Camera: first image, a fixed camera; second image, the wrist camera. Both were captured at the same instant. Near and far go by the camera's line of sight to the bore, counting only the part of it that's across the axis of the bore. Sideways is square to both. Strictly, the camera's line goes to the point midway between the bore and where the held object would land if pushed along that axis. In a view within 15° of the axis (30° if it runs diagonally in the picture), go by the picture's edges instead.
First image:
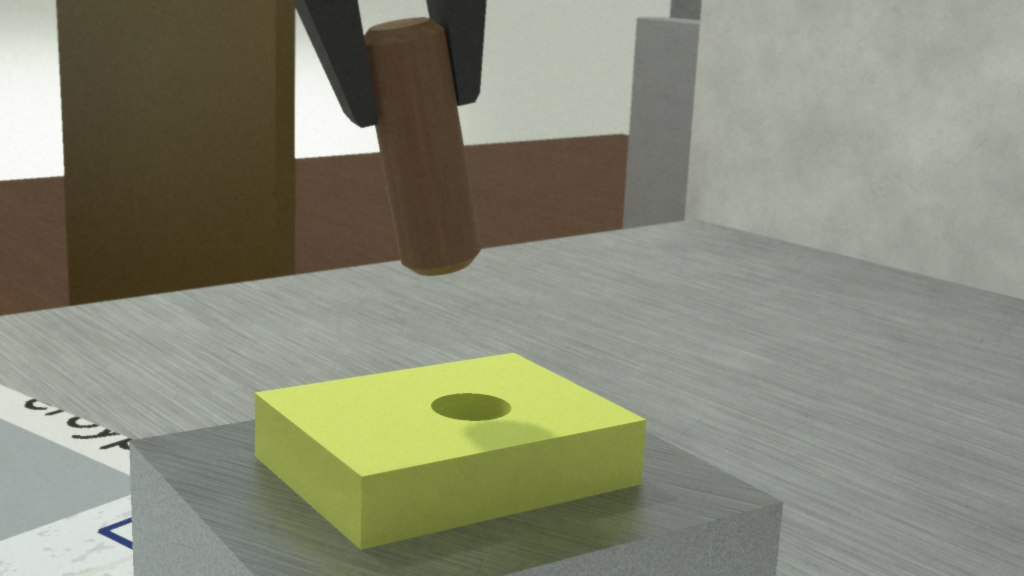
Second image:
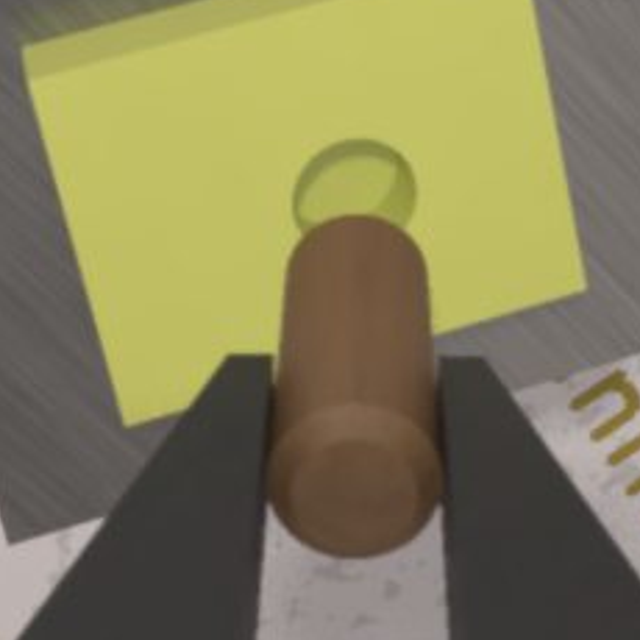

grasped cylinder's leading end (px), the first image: (443, 265)
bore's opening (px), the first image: (471, 406)
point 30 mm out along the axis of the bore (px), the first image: (477, 240)
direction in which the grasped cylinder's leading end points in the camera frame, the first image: [0.15, 0.93, 0.34]
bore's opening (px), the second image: (355, 198)
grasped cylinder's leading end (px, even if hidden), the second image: (356, 271)
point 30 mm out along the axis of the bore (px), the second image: (419, 310)
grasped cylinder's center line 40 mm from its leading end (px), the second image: (354, 485)
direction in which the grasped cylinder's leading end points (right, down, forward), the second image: [-0.01, -0.30, 0.95]
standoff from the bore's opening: 0.0253 m
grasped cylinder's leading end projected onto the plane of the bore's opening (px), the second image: (308, 180)
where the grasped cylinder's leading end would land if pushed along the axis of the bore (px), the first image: (438, 404)
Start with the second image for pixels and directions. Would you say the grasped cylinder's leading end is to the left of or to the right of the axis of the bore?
left
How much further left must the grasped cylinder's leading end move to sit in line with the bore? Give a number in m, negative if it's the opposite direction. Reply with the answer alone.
-0.0035
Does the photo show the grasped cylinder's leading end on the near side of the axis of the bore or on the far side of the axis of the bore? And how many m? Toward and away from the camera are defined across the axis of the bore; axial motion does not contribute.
near side, 0.0046 m
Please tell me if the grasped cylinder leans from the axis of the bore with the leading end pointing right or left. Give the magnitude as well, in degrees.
right, 11 degrees
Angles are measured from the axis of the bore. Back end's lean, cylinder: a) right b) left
b
